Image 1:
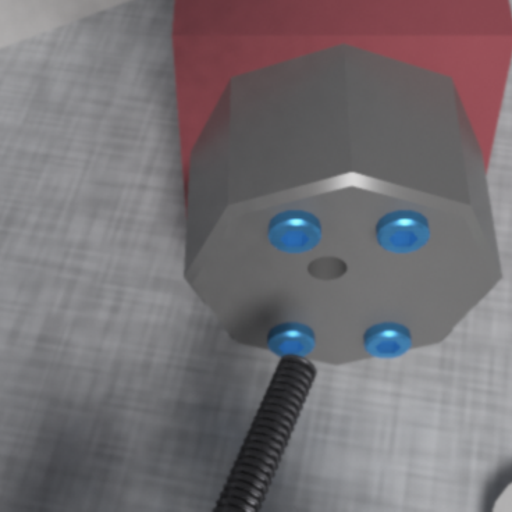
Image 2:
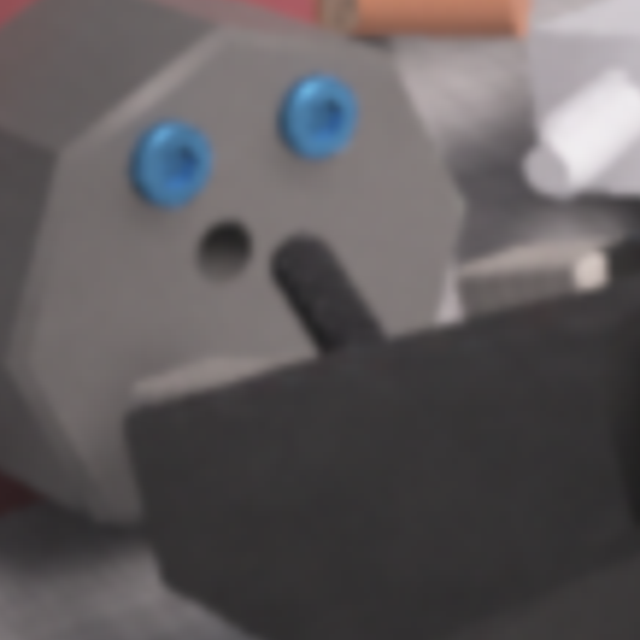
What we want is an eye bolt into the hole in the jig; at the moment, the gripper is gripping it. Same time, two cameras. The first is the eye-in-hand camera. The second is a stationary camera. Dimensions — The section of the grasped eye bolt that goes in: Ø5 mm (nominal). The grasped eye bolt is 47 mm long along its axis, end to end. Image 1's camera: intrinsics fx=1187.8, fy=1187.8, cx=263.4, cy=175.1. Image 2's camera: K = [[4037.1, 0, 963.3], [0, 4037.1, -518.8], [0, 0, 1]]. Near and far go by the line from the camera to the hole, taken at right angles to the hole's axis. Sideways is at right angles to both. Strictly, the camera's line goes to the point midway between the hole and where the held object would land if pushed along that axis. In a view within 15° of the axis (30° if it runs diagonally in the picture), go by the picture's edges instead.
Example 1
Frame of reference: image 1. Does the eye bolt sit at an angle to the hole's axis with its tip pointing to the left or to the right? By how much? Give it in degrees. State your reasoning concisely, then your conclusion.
Tip at (298, 365)
10 mm back along its center line: (269, 434)
If it were straight, that would be at (300, 439)
The difference has a component of 31.1 px to the left
At about 8.6 px/mm, that's 31.1 / 8.6 = 3.6 mm
Its rear end leans asin(3.6 / 10) = 21° that way, so its tip points to the right
=> Right, 21°
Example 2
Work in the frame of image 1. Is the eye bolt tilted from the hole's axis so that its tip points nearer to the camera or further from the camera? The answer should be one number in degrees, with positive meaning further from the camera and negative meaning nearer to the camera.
1
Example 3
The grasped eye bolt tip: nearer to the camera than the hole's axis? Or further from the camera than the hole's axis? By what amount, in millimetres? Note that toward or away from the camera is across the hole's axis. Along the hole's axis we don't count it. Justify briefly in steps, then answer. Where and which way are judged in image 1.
Image 1: tip at (298, 365), hole at (327, 268)
Image 2: tip at (300, 262), hole at (224, 251)
Let g be the gap along the axis, d the offset away from image 1's camera, and s the offset to the right in image 1
s ≈ -4.1 mm
In image 1 it looks 11.6 mm out along the axis: 0.8 g + 0.6 d + 0.01 s = 11.6
In image 2 it looks -1.6 mm across the axis (down is positive): 0.77 d - 0.63 s = -1.6
Solving: g = 18.6 mm, d = -5.4 mm
=> Nearer, 5.4 mm
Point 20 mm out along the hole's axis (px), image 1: (333, 398)
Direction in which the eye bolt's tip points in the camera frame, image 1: [0.36, -0.70, 0.62]
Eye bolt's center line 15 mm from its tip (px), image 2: (342, 328)
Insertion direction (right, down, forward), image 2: [-0.67, -0.10, 0.73]
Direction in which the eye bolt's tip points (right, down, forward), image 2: [-0.36, -0.15, 0.92]
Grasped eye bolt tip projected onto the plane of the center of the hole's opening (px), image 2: (172, 207)
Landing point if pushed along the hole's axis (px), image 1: (296, 245)
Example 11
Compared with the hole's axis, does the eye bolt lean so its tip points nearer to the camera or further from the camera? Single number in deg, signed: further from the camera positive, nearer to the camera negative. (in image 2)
18
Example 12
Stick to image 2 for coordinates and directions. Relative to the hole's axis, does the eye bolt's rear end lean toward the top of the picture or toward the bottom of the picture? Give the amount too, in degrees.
Down, 12°
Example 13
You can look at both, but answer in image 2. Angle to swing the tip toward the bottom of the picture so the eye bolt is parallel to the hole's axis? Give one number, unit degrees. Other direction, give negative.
12
